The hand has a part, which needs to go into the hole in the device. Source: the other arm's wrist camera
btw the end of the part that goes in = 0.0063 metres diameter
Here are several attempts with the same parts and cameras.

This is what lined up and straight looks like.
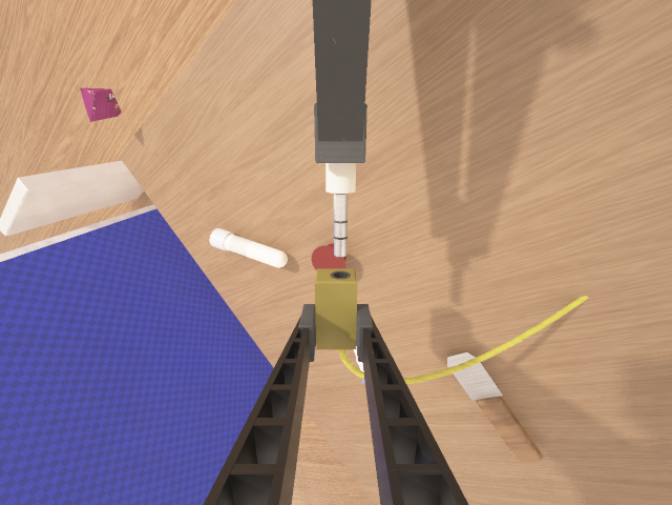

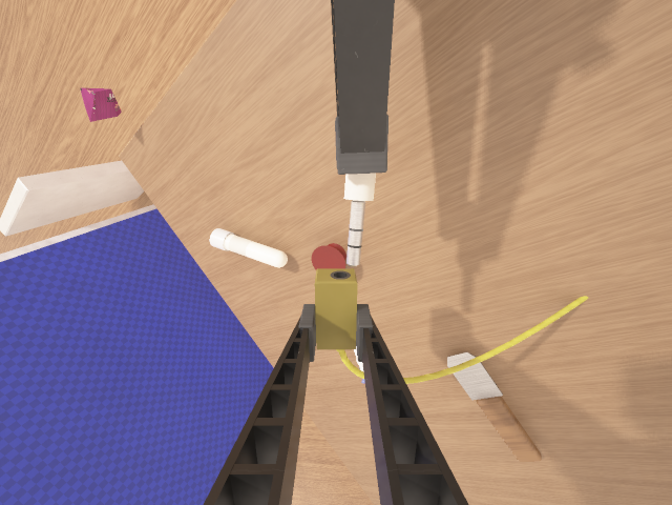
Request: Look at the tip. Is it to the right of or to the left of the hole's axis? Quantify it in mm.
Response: Right, 5.9 mm
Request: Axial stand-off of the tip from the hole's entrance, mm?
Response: 6.7 mm

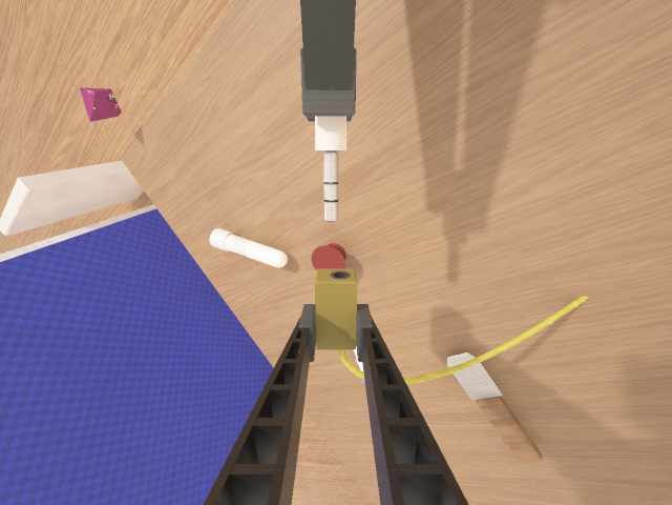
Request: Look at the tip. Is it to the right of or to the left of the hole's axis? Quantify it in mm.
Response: Left, 4.2 mm
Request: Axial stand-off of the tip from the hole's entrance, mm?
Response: 26.4 mm

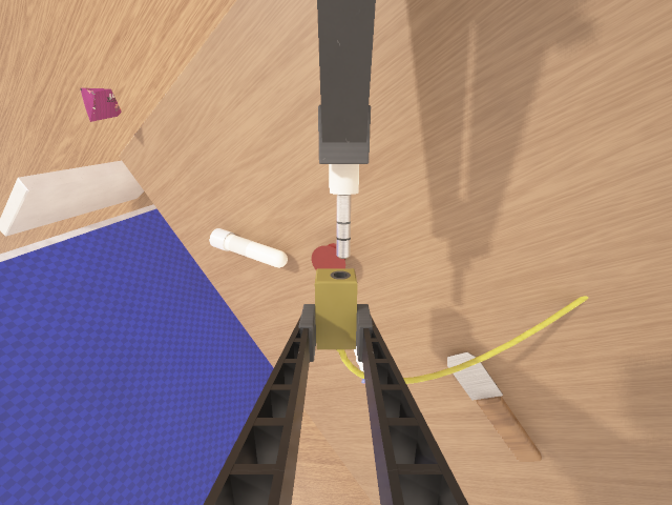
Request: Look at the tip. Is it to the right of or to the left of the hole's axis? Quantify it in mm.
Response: Right, 1.4 mm
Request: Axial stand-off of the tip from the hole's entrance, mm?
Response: 9.3 mm

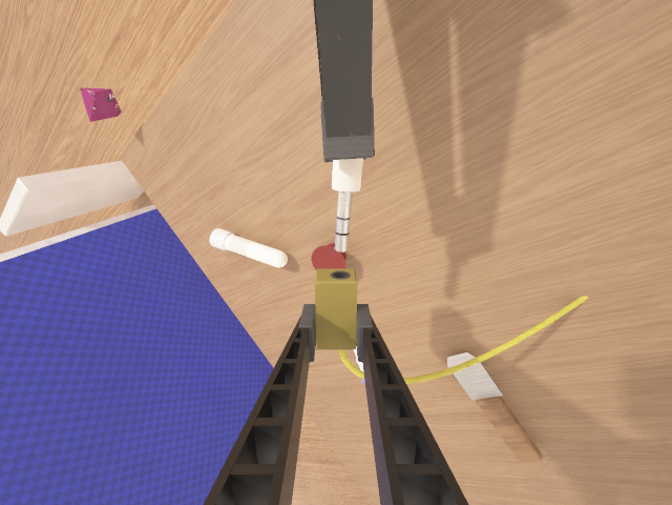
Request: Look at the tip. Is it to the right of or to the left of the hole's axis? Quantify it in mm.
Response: Right, 0.2 mm
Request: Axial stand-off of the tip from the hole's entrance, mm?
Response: 10.7 mm

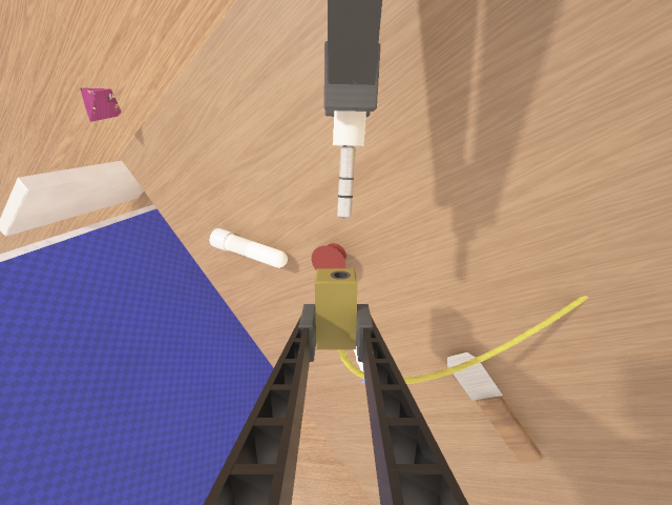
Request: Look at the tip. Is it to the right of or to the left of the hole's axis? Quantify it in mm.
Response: Right, 1.6 mm
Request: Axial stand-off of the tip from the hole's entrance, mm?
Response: 28.4 mm

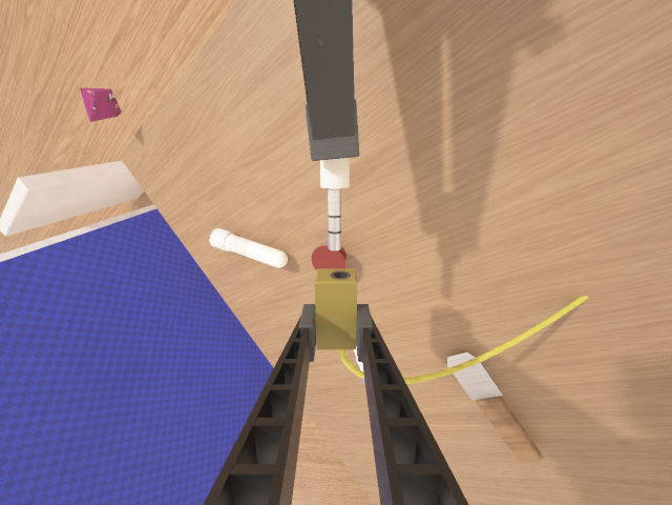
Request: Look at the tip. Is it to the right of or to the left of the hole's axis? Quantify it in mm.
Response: Left, 2.7 mm
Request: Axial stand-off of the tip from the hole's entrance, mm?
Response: 11.1 mm

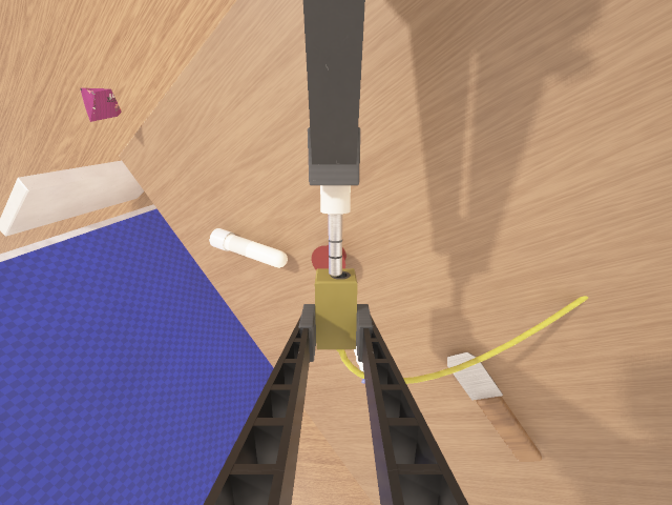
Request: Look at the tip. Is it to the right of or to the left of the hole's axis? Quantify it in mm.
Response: Left, 2.3 mm
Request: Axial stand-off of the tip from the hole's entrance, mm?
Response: 1.7 mm
